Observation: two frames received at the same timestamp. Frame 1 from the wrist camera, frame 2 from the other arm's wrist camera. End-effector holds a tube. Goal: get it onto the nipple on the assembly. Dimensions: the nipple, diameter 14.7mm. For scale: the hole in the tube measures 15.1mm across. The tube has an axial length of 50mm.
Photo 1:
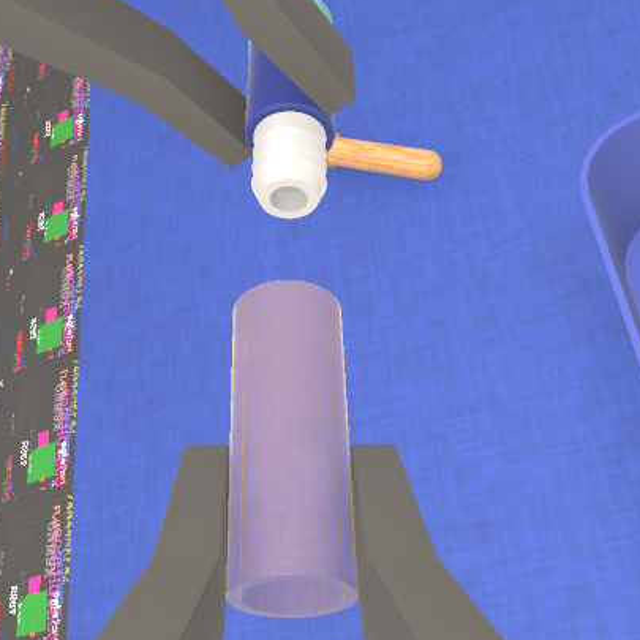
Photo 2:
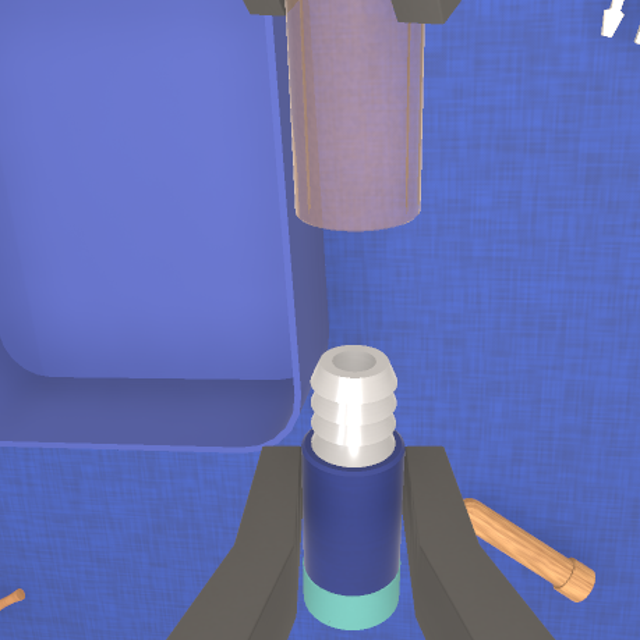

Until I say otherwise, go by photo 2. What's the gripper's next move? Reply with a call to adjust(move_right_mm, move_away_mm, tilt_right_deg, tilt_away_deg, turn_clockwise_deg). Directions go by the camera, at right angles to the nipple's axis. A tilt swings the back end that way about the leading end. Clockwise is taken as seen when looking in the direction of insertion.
adjust(-0.3, -0.4, 1, -1, 0)
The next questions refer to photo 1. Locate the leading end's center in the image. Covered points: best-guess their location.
[287, 311]
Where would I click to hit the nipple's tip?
[288, 199]
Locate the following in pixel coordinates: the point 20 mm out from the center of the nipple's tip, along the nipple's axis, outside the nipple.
[287, 283]
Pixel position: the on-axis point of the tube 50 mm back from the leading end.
[292, 597]
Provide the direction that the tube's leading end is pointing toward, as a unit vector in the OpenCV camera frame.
[-0.01, -0.81, 0.59]
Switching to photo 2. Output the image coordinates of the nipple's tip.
[354, 360]
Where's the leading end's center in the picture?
[357, 211]
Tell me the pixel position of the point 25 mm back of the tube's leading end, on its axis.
[355, 37]
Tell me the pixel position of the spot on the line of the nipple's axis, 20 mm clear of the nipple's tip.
[355, 247]
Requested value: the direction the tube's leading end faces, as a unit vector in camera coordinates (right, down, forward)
[0.03, 0.89, 0.45]
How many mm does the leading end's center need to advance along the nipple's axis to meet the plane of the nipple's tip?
25.8 mm
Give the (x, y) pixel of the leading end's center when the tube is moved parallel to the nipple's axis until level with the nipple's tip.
[355, 359]
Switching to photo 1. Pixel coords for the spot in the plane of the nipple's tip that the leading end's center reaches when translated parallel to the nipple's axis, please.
[288, 200]
